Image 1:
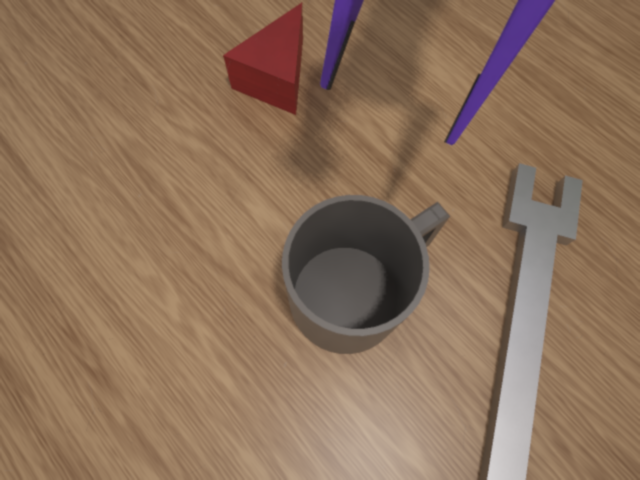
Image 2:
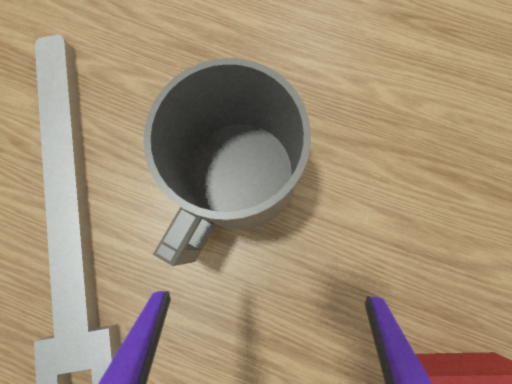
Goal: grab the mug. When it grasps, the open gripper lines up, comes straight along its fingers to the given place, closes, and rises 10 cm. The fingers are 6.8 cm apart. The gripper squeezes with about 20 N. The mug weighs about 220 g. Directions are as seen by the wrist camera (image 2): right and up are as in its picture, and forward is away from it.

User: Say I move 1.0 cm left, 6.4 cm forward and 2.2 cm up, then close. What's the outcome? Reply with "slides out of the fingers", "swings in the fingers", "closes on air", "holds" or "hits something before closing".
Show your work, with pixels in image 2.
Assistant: Open fingertips: (181, 217) and (307, 219)
Their height above the table: 6.1 cm
Way in: a finger hits the mug at (169, 248).
Answer: hits something before closing

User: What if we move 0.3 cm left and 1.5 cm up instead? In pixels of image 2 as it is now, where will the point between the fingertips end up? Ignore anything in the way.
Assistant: (258, 253)

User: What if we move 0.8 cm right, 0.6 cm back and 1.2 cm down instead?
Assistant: (291, 337)

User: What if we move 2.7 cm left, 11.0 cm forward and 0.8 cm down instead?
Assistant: (221, 258)

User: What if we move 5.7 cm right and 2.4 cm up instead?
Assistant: (428, 228)

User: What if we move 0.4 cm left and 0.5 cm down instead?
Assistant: (256, 312)

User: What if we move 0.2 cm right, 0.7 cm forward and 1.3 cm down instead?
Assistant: (272, 327)

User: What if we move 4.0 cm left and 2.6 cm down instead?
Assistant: (153, 371)

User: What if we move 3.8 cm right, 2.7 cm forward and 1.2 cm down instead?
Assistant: (352, 305)
